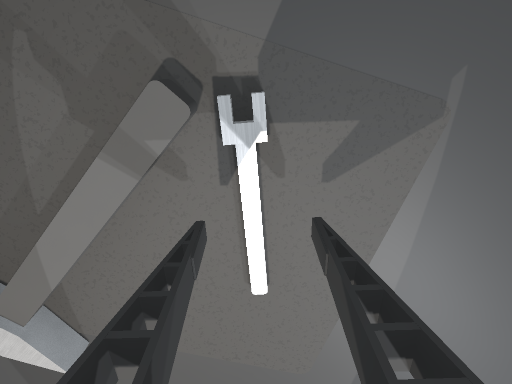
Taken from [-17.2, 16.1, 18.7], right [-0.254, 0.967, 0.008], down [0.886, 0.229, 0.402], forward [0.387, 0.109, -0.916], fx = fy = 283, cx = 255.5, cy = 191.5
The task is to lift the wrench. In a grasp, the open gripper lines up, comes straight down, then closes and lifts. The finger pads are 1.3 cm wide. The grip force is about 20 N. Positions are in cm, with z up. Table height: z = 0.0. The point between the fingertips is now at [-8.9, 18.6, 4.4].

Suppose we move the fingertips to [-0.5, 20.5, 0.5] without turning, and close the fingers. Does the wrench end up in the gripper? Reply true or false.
true

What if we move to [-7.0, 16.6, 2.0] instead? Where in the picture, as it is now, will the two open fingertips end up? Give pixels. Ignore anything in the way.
[178, 229] and [269, 226]

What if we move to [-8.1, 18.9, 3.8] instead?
[210, 237] and [310, 234]

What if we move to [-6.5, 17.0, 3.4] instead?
[177, 248] and [273, 245]

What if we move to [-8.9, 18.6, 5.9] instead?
[201, 245] and [317, 241]

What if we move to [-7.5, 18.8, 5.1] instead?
[203, 258] and [308, 254]
